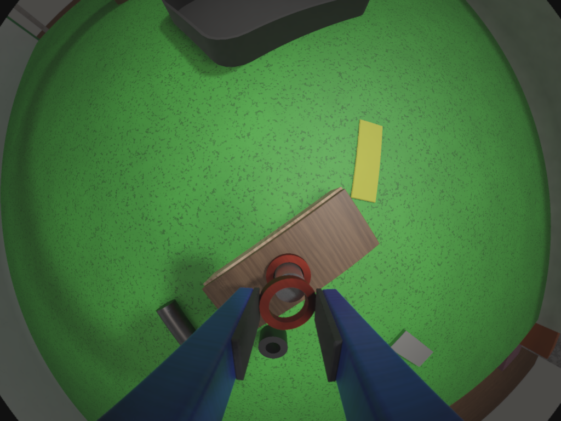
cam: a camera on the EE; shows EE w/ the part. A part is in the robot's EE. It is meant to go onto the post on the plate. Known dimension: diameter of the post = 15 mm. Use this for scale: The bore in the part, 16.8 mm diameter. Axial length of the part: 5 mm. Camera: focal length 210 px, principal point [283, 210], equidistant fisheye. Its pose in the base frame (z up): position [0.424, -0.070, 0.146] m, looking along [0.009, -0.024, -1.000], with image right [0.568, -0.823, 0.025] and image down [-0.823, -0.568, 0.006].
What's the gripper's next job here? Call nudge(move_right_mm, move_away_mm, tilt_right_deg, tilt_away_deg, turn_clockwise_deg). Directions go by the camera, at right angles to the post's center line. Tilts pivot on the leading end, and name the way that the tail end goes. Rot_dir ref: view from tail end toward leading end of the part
nudge(2.6, -3.0, -10, -2, 0)
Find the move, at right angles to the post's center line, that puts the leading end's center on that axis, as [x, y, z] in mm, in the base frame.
[3.9, 0.1, 0.0]
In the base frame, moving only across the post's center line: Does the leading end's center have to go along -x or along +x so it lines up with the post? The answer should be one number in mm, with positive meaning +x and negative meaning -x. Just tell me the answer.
4
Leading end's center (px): [286, 300]
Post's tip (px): [290, 288]
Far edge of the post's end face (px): [292, 302]
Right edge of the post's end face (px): [306, 286]
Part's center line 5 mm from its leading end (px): [289, 305]
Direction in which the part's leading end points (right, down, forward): [-0.20, -0.01, 0.98]
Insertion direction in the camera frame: [-0.02, -0.01, 1.00]
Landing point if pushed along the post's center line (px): [285, 294]
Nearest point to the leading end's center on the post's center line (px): [291, 294]
